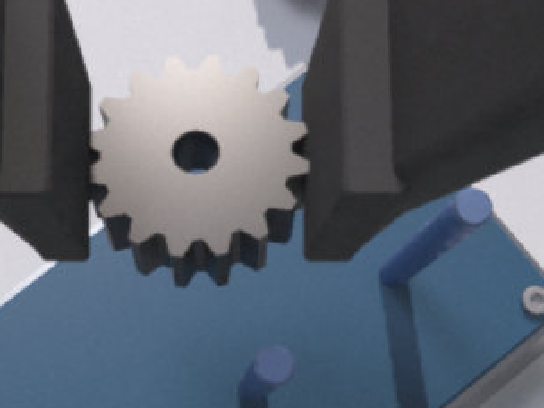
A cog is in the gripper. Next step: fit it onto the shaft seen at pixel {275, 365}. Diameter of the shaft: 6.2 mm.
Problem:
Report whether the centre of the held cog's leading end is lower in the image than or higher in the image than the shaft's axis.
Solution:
higher

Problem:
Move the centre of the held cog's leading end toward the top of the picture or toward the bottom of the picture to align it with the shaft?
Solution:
down

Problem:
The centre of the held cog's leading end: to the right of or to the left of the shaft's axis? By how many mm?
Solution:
left, 11.5 mm

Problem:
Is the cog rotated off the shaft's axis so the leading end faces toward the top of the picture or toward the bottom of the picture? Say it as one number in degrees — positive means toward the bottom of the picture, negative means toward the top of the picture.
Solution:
11.9

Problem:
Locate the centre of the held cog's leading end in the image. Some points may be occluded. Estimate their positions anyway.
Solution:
(198,190)

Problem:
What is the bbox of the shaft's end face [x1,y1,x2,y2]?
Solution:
[258, 349, 292, 382]

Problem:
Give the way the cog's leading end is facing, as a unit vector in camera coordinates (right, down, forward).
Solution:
[0.03, 0.34, 0.94]

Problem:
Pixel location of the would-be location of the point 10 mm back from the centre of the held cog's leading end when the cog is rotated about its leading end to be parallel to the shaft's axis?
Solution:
(198,172)

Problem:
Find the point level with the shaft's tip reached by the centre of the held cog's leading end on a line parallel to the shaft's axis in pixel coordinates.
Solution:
(198,199)

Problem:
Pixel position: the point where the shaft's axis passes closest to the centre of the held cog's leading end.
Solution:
(278,362)
